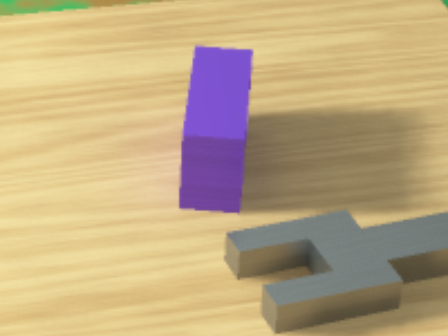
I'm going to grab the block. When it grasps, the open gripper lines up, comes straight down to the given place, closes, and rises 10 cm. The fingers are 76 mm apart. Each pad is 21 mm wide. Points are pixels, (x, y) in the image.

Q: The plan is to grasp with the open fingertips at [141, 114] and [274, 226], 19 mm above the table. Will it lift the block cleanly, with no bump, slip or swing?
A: No
